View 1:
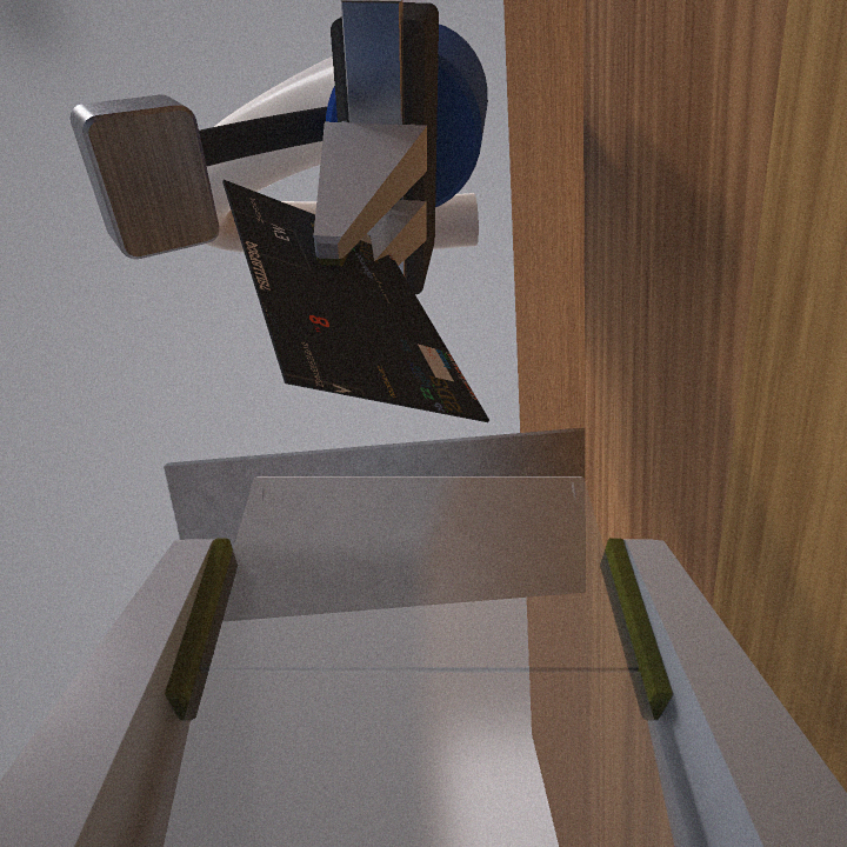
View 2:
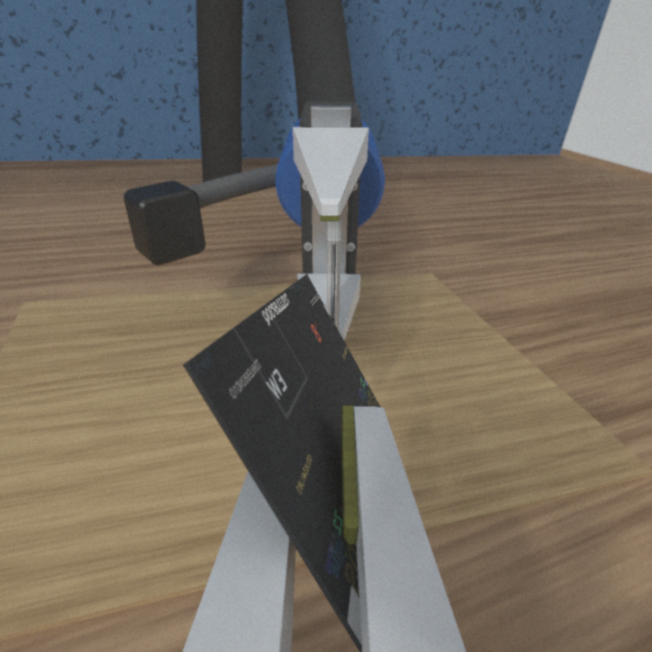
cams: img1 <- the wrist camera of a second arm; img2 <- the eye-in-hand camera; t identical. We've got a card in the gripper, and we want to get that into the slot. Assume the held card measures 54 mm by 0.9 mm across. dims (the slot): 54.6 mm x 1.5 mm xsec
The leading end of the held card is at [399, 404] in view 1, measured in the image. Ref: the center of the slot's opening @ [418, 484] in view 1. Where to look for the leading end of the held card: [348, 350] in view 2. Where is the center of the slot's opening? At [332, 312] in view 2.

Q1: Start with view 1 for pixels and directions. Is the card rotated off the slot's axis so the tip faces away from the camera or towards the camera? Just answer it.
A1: away
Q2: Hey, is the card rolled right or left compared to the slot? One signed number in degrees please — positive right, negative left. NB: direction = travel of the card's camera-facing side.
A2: 31
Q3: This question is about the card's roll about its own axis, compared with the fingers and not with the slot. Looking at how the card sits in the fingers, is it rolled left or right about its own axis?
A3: right
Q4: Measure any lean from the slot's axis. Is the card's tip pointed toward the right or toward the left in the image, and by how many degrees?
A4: Toward the right, 20°
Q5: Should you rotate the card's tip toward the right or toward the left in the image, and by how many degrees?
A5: Toward the left, 20°
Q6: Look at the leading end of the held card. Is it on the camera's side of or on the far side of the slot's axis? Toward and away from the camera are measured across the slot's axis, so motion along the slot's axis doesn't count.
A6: far side
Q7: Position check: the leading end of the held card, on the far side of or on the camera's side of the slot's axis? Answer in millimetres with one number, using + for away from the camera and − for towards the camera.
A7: 5
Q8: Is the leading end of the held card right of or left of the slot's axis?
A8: left
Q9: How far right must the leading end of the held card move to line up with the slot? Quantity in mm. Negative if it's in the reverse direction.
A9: 4
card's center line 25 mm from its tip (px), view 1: [366, 334]
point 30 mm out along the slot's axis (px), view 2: [333, 363]
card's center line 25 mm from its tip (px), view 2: [339, 377]
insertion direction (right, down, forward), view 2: [0.02, -0.57, 0.82]
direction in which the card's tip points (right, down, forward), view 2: [0.15, -0.24, 0.96]
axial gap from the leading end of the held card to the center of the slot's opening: 29 mm
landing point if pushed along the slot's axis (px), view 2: [345, 302]
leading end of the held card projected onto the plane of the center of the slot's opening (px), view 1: [396, 501]
